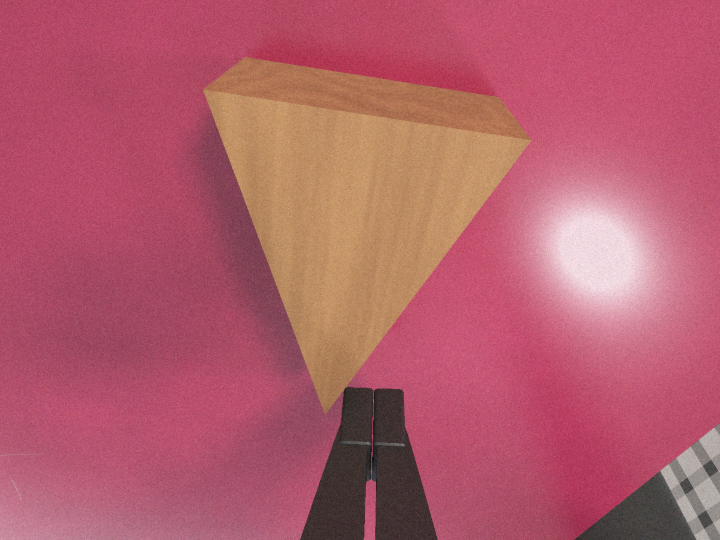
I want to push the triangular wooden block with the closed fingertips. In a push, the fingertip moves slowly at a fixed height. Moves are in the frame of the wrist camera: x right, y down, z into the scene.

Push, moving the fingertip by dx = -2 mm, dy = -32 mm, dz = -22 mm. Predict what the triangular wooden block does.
It slides, and turns clockwise by about 20° (seen from above).

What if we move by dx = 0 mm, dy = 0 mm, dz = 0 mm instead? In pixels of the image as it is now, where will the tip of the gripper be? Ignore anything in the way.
[374, 407]

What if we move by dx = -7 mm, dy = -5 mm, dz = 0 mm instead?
[350, 392]
